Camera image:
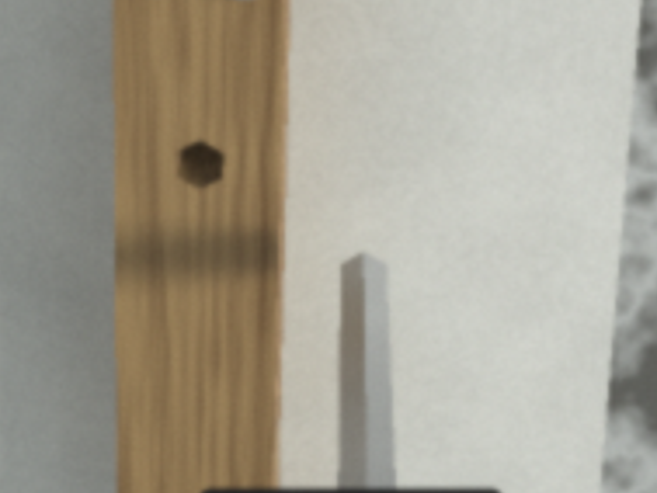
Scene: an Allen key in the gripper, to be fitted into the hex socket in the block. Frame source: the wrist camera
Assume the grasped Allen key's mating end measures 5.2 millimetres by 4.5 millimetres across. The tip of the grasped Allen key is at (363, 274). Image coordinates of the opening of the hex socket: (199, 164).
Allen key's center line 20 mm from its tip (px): (364, 365)
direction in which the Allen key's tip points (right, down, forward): [0.00, -0.30, 0.95]
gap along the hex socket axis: 7 mm
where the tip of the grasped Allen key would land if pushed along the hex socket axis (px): (365, 246)
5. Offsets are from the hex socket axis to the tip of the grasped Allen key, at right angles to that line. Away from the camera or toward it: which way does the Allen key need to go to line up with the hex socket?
toward
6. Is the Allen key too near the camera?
No
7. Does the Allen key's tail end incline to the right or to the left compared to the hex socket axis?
right
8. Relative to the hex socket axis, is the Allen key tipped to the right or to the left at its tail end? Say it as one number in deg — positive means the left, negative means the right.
-1.6
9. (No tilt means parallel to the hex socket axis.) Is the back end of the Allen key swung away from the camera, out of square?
No
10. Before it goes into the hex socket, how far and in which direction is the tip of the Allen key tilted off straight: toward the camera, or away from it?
2.5° away from the camera
